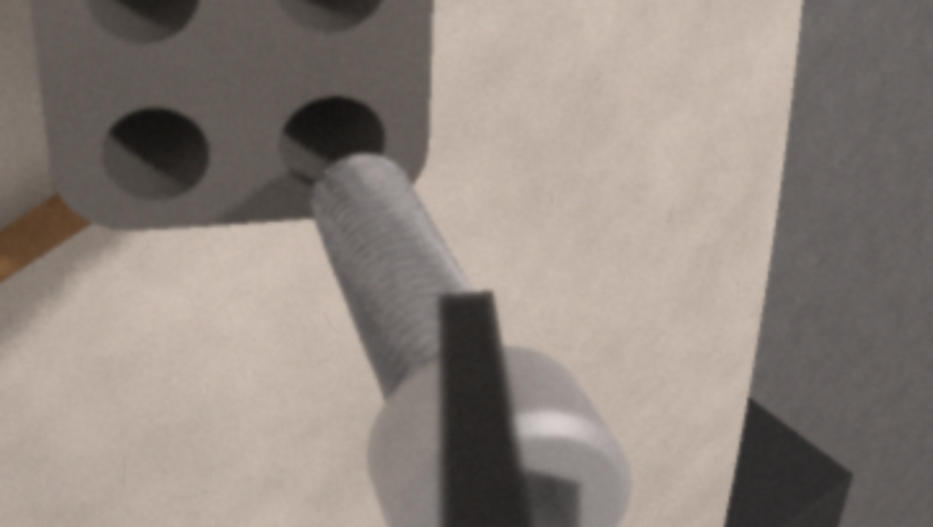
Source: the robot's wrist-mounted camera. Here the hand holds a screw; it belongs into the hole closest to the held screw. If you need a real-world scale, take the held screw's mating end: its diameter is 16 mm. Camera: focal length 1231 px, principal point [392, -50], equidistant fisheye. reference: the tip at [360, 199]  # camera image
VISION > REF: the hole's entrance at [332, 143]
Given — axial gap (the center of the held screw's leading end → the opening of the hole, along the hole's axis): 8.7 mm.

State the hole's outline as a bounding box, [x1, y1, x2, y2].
[278, 95, 385, 188]
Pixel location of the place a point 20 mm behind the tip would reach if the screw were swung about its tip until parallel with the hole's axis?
[382, 275]
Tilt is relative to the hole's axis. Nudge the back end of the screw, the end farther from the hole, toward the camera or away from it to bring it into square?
Away from it
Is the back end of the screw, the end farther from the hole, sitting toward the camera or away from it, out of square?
Toward the camera
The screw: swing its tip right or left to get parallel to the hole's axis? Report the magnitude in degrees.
4 degrees right
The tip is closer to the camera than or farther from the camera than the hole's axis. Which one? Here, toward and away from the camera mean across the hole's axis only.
Farther
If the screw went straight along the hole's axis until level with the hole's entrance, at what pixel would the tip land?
[352, 169]
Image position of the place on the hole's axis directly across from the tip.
[340, 172]
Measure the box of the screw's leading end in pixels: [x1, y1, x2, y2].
[314, 155, 406, 240]
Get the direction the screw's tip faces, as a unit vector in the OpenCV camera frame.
[-0.22, -0.22, 0.95]
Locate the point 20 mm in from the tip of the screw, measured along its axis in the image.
[388, 257]
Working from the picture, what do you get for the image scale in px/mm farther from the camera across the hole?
5.4
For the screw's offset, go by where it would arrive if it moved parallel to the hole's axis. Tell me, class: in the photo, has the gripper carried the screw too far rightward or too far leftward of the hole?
It has carried it too far rightward.
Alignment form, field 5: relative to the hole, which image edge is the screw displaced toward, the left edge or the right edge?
Right edge
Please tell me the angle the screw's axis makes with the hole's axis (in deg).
9
